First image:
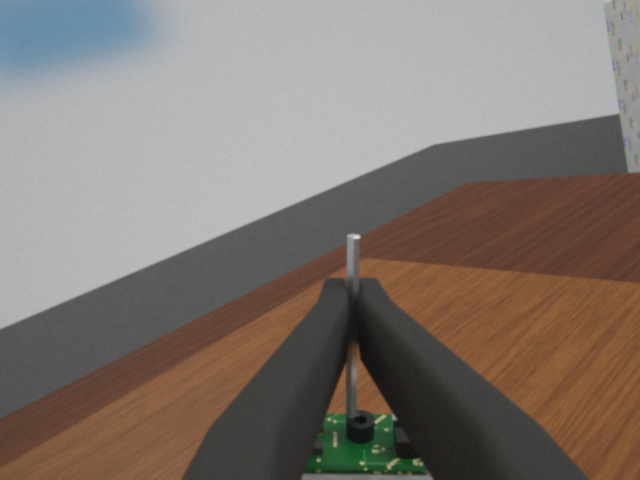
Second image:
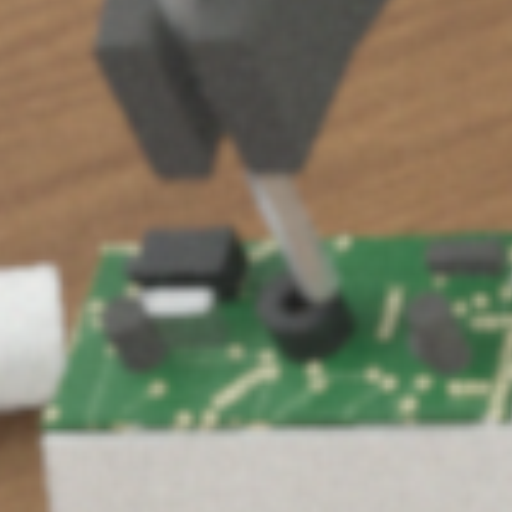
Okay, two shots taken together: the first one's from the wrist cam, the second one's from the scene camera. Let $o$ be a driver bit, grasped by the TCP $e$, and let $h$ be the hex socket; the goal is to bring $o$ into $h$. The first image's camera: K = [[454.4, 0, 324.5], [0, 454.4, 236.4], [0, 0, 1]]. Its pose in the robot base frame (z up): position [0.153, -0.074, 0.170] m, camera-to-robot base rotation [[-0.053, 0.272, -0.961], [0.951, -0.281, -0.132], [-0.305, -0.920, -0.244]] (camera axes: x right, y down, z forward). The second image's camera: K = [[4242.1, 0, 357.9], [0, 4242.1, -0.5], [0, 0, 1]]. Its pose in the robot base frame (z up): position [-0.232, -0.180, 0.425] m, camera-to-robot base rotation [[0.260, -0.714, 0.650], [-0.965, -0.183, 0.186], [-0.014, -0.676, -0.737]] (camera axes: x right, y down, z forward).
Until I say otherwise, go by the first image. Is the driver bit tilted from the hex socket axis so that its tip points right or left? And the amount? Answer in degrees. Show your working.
Tip at [350, 415]
50 mm back along its center line: [353, 263]
If it were straight, that would be at [353, 263]
The difference has a component of 0.0 px right
At about 3.53 px/mm, that's 0.0 / 3.53 = 0.0 mm
Its rear end leans asin(0.0 / 50) = 0° that way
Final answer: 0°
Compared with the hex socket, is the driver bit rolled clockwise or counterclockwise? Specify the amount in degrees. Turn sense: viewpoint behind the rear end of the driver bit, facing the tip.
Unclear from this view: probably between 18° clockwise and 12° counterclockwise. I'd look again from closer, or from another side.
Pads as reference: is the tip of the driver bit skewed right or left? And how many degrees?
0°
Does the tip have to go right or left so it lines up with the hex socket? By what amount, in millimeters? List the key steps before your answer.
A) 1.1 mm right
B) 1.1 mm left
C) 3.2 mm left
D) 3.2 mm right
Tip at [350, 415], hex socket at [360, 418]
Gap along the axis ≈ 1.3 mm
Pushed straight in, it lands at [350, 418]
Its miss has a component of 10.2 px left
Scale that way ≈ 3.2 px/mm
Offset = 10.2 / 3.2 = 3.2 mm
Final answer: D
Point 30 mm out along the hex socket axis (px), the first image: [362, 331]
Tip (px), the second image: [322, 288]
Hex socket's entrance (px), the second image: [297, 297]
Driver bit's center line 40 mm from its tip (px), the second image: [192, 22]
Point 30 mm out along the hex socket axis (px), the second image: [201, 102]
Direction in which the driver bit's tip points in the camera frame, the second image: [0.31, 0.69, 0.65]
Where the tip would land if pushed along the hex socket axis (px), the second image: [326, 296]
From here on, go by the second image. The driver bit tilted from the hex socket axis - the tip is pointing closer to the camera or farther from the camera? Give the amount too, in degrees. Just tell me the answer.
0°
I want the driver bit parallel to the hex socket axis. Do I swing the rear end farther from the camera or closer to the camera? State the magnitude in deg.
0°
